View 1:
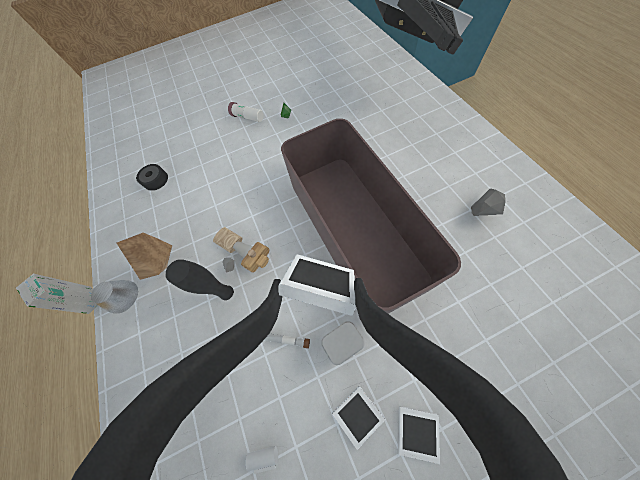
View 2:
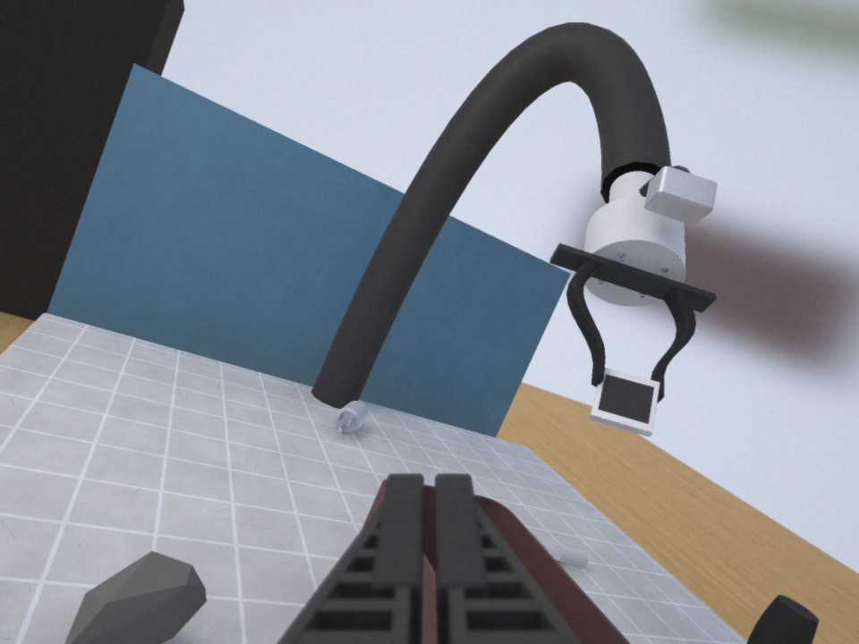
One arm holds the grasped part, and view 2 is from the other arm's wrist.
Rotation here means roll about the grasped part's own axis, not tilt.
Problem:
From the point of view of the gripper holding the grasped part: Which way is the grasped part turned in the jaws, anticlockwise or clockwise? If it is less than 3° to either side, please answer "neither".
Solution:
Clockwise

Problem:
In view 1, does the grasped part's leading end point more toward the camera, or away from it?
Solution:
Away

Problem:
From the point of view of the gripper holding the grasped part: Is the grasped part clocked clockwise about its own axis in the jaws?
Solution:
Yes
